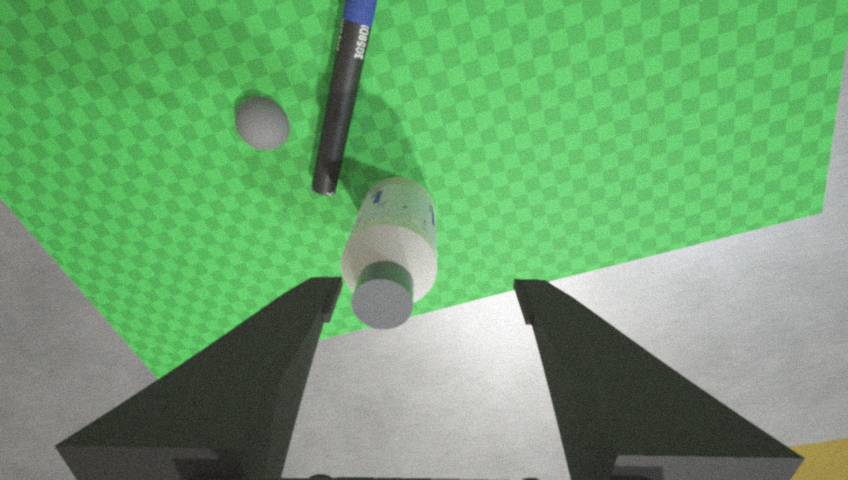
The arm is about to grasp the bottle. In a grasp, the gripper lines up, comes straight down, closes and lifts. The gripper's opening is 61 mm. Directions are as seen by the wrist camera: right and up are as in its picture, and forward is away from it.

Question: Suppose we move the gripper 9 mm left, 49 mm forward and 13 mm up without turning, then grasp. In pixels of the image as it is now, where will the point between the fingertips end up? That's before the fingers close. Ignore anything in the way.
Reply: (408, 243)

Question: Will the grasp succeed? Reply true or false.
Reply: false

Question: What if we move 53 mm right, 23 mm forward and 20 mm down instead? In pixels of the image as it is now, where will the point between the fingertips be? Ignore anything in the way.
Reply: (554, 322)

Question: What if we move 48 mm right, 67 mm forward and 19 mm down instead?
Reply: (517, 304)
